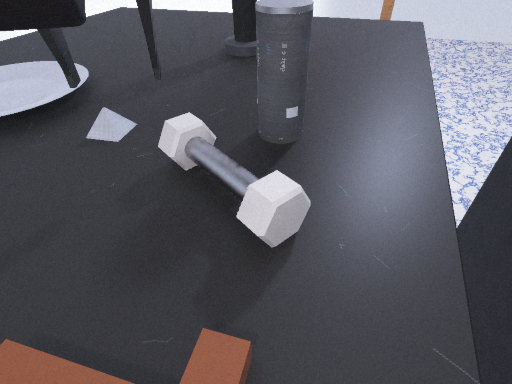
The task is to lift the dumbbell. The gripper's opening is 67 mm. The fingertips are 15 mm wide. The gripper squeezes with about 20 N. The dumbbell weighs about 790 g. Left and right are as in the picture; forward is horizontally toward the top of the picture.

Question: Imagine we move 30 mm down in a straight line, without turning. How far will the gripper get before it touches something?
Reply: All the way
